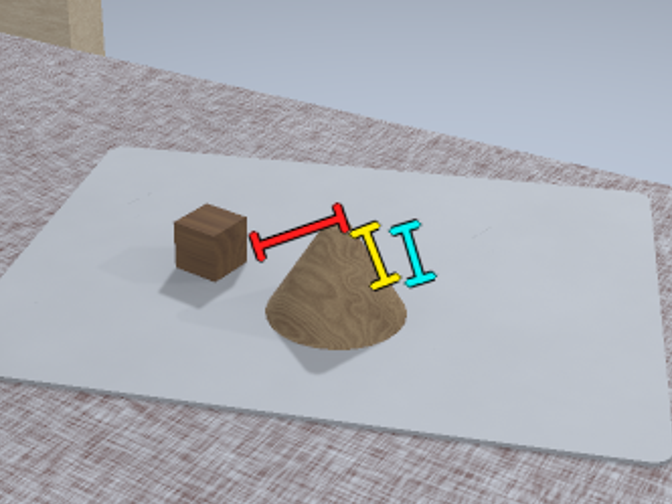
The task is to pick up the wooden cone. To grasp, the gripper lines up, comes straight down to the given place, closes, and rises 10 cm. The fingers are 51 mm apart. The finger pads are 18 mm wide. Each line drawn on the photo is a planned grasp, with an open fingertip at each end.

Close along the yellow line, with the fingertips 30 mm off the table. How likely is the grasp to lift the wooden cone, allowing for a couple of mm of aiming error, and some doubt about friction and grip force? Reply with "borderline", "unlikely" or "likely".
unlikely
